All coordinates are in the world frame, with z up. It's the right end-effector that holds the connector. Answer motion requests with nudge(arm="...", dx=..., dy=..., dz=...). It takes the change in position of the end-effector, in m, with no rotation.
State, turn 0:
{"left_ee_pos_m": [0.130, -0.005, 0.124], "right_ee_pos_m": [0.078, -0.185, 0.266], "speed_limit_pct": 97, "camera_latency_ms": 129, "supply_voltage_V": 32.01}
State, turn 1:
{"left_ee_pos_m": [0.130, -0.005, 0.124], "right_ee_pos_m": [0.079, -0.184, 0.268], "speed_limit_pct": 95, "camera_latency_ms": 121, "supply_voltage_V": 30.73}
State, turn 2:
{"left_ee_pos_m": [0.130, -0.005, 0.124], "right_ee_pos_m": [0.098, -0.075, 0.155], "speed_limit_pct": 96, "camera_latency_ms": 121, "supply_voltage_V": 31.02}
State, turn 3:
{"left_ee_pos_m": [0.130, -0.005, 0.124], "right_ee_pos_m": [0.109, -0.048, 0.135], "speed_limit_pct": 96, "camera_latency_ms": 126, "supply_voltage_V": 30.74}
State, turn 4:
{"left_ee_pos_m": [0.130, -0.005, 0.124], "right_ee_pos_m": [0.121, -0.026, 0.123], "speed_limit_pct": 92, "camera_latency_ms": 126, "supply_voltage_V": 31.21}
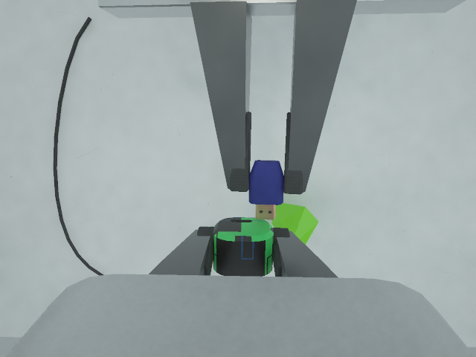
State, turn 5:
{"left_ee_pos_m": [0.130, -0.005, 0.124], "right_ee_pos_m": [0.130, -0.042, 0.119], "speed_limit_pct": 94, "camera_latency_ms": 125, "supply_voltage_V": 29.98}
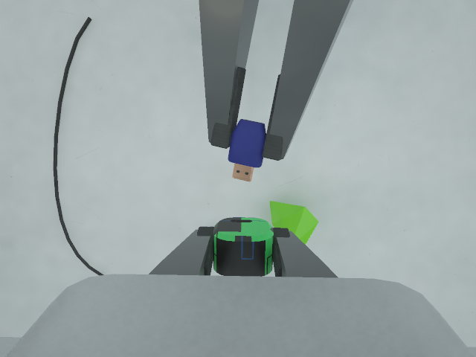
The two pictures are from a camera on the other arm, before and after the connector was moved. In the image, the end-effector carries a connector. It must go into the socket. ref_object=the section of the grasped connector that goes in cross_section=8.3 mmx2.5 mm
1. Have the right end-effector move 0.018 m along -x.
nudge(arm="right", dx=-0.018, dy=0.000, dz=0.000)

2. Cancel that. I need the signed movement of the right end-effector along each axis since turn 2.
[0.032, 0.033, -0.036]
